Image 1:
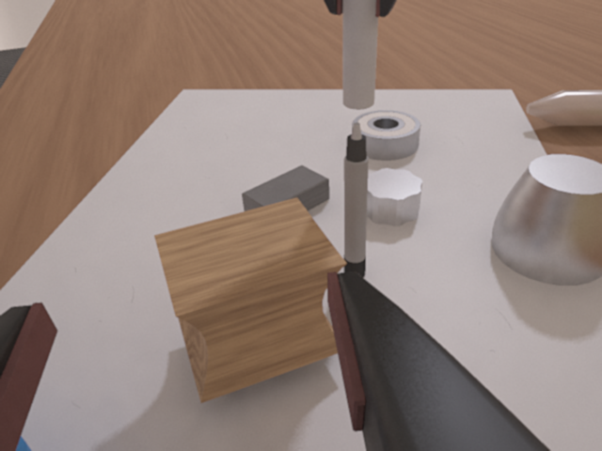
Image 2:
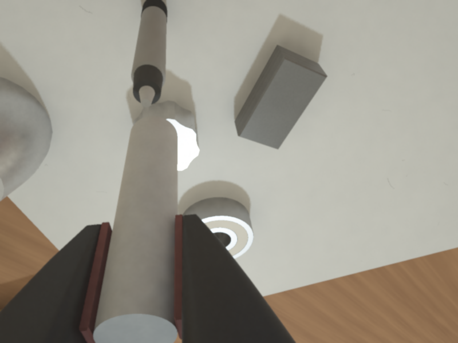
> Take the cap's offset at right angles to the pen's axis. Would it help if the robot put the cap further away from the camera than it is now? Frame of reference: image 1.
No
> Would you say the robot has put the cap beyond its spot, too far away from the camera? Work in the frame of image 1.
Yes
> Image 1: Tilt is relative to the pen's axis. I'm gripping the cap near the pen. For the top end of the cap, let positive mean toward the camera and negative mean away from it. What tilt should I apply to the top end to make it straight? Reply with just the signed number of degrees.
-2
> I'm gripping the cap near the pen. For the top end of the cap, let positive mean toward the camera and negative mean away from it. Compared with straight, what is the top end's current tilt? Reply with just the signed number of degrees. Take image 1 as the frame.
2
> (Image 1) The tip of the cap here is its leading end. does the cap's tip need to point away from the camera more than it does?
no
